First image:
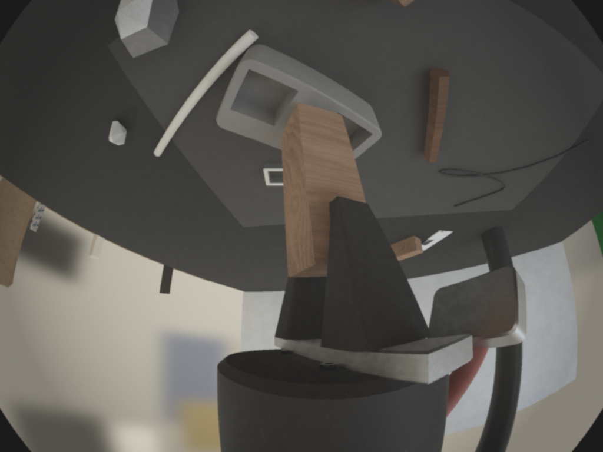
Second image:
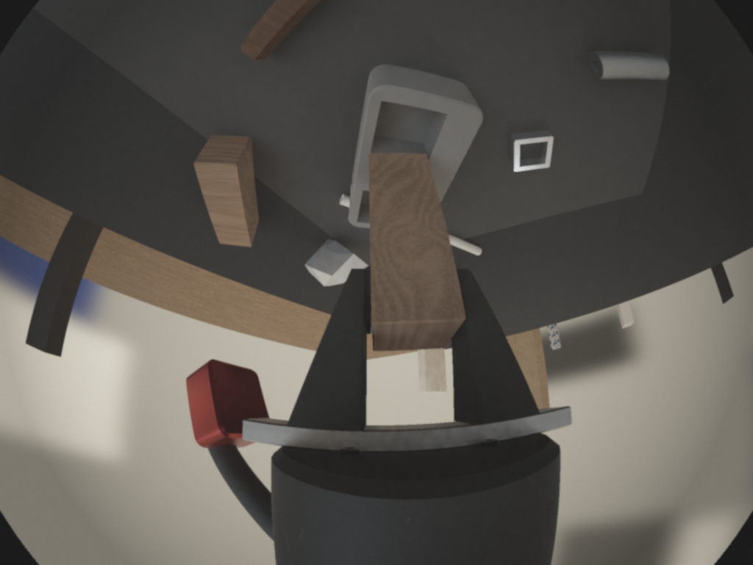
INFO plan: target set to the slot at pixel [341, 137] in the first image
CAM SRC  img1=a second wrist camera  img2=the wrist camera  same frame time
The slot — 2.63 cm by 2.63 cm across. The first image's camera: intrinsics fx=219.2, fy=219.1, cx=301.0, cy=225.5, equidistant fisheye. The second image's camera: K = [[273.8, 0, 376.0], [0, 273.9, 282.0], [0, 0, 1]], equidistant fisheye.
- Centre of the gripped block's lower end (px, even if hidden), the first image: x=310, y=124
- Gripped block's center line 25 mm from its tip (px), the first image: x=316, y=159
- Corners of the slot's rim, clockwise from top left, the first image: x=338, y=112, x=373, y=134, x=344, y=158, x=310, y=142
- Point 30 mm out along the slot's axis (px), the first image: x=348, y=177
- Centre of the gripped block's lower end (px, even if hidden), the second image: x=396, y=174
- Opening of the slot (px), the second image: x=407, y=133
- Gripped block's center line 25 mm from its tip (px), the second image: x=401, y=212
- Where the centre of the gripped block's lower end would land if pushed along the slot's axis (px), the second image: x=396, y=171
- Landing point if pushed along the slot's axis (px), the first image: x=310, y=121
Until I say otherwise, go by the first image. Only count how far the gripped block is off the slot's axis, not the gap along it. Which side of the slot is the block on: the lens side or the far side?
the lens side
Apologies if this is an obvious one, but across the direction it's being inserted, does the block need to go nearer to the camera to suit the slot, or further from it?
further
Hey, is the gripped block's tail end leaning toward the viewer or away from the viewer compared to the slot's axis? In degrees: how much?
4.1 deg away
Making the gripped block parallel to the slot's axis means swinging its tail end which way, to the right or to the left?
Left
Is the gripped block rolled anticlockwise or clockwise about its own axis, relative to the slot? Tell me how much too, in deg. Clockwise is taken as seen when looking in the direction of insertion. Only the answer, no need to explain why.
9.8 deg anticlockwise
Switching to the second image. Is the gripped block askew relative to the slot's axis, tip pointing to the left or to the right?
Left
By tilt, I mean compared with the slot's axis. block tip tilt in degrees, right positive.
-2.2
